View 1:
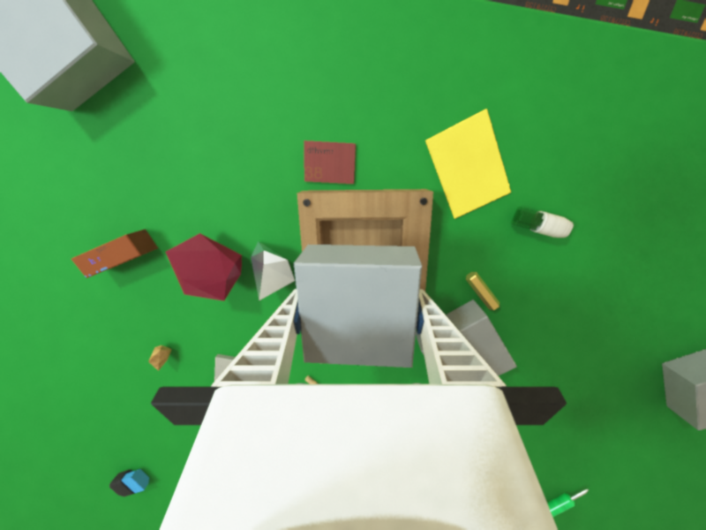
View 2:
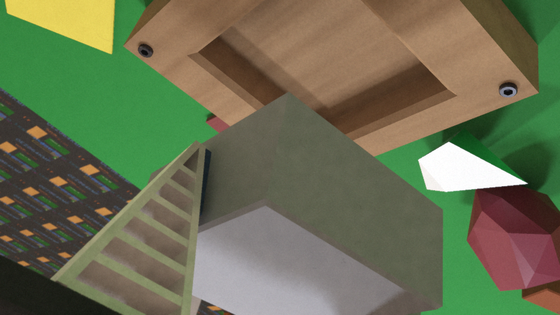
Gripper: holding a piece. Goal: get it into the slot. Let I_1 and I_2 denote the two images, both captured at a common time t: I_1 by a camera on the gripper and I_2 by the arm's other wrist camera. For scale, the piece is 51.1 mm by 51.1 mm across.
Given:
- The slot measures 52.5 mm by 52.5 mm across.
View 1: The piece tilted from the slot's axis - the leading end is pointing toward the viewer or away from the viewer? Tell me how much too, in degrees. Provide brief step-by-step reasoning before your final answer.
Leading end at (360, 292)
20 mm back along its center line: (358, 312)
If it were straight, that would be at (361, 311)
The difference has a component of 1.7 px away from the viewer
At about 1.96 px/mm, that's 1.7 / 1.96 = 0.9 mm
Its tail end leans asin(0.9 / 20) = 3° that way, so its leading end points toward the viewer
Answer: Toward, 3°
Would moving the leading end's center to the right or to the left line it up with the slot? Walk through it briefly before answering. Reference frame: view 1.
Leading end at (360, 292), slot at (361, 260)
Gap along the axis ≈ 40.6 mm
Pushed straight in, it lands at (360, 265)
Its miss has a component of 1.4 px to the left
Scale that way ≈ 1.53 px/mm
Offset = 1.4 / 1.53 = 0.9 mm
Answer: Right
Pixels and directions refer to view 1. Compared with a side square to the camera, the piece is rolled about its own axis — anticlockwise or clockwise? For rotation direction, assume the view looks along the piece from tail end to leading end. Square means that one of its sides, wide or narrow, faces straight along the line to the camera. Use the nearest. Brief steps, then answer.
Across its leading end, its midline runs from (313, 290) to (409, 293)
Square to the camera, that would run from (313, 285) to (408, 298)
So it's rolled about 7° anticlockwise
Answer: Anticlockwise
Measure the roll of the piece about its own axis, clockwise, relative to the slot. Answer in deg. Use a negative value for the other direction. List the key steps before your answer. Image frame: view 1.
Across its leading end, its midline runs from (313, 290) to (409, 293)
Matched to the slot, that would run from (313, 291) to (409, 293)
So it's rolled about 1° clockwise
Answer: 1
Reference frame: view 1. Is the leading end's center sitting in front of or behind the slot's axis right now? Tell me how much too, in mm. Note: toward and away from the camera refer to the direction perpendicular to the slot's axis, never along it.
Behind, 3.1 mm
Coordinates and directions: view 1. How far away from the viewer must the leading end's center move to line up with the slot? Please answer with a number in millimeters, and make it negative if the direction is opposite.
-3.1
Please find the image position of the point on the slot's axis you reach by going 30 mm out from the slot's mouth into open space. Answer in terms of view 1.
(362, 278)
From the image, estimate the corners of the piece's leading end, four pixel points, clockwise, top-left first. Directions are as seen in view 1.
(310, 245), (412, 247), (405, 333), (316, 330)
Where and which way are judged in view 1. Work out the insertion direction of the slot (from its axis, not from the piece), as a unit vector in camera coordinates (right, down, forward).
[0.00, -0.35, 0.94]
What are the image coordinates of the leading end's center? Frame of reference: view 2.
(293, 188)
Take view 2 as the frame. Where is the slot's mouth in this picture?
(316, 74)
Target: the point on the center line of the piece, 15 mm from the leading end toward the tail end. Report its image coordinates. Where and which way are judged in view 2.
(282, 242)
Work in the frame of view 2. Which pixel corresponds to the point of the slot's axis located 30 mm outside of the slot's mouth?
(292, 156)
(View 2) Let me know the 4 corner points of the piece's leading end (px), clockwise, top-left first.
(156, 171), (289, 92), (438, 206), (295, 250)
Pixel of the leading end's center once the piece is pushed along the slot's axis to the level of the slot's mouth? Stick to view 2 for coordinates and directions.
(325, 72)
